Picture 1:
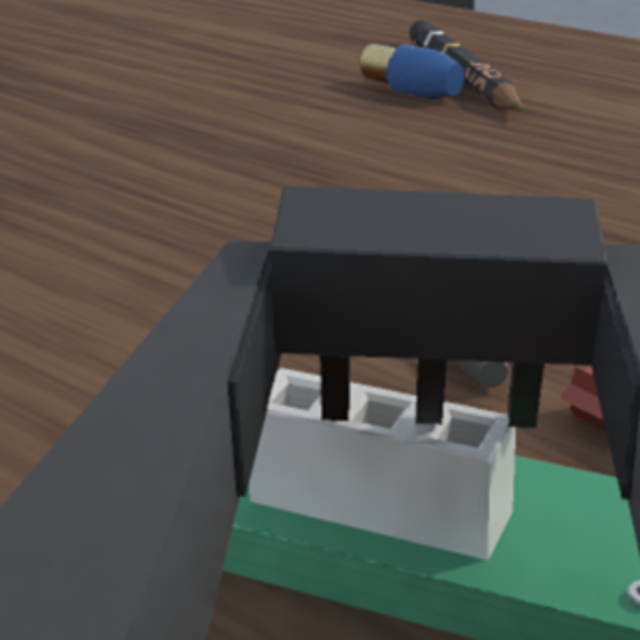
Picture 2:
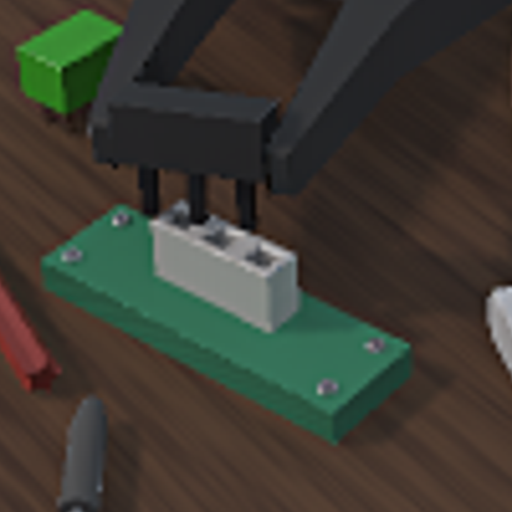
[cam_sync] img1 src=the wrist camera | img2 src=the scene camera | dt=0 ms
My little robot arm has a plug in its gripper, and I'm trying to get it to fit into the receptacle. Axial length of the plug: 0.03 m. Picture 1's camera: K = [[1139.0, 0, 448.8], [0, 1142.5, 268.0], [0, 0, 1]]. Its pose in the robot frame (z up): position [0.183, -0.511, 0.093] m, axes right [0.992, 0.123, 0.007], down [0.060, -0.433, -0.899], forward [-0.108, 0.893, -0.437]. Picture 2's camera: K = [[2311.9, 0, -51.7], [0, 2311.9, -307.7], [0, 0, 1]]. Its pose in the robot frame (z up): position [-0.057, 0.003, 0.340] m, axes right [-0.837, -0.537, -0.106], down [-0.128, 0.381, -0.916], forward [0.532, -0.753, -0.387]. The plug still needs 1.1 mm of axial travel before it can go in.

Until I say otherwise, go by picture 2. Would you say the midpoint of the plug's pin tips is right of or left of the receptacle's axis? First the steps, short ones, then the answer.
Bottom at [198, 221], receptacle at [222, 236]
Gap along the axis ≈ 1.1 mm
Pushed straight in, it lands at [199, 224]
Its miss has a component of 22.5 px left
Scale that way ≈ 4.32 px/mm
Offset = 22.5 / 4.32 = 5.2 mm
Answer: Left
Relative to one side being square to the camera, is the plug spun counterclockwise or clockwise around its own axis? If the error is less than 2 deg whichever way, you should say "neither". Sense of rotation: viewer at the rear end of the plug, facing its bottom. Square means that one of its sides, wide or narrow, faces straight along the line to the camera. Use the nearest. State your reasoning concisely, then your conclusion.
Across its bottom, its midline runs from [143, 213] to [255, 229]
Square to the camera, that would run from [139, 222] to [258, 219]
So it's rolled about 21° clockwise
Answer: Clockwise
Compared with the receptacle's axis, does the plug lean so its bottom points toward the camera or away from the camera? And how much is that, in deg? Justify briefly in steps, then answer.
If it were straight, the plug would be seen about 54° from end-on
It's seen about 64° from end-on
Its rear end leans 64 - 54 = 10° away from the camera, so its bottom points toward the camera
Answer: Toward, 10 deg
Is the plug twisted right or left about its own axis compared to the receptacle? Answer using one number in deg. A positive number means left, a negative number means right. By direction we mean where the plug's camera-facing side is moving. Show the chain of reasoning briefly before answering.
Across its bottom, its midline runs from [143, 213] to [255, 229]
Matched to the receptacle, that would run from [154, 205] to [244, 237]
So it's rolled about 21° right
Answer: -21
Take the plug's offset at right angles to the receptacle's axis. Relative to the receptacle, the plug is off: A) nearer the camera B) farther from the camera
B
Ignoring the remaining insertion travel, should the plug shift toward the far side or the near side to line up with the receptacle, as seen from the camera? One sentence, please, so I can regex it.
It should shift toward the near side.
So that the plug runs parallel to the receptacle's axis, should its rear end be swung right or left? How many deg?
Left, 2 deg
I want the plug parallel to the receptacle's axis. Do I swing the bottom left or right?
Right
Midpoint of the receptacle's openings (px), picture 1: [378, 410]
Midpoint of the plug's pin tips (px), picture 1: [429, 414]
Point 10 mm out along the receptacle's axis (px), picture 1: [376, 343]
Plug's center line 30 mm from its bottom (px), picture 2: [193, 100]
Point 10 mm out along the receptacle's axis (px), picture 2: [219, 201]
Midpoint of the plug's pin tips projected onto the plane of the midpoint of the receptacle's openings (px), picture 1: [429, 421]
